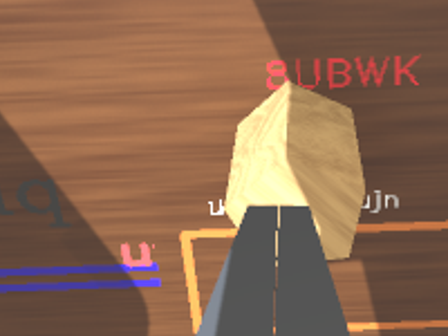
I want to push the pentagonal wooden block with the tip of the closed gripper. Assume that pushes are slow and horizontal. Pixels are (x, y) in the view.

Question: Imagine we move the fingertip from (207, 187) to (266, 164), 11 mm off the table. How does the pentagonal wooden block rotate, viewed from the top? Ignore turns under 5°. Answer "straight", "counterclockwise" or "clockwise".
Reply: straight
